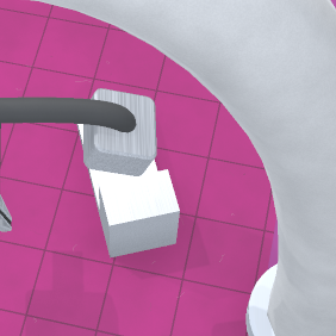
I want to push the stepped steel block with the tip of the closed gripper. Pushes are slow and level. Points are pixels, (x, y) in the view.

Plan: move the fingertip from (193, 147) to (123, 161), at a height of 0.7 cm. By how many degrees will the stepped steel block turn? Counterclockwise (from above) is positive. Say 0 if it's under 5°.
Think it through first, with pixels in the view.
In the view, it goes mostly left.
The center of mass is at (131, 194). Projected to the push's height, it's at (131, 202).
The push's line passes above the center of mass.
Pushing left, above the center of mass, turns it counterclockwise.
Answer: 26
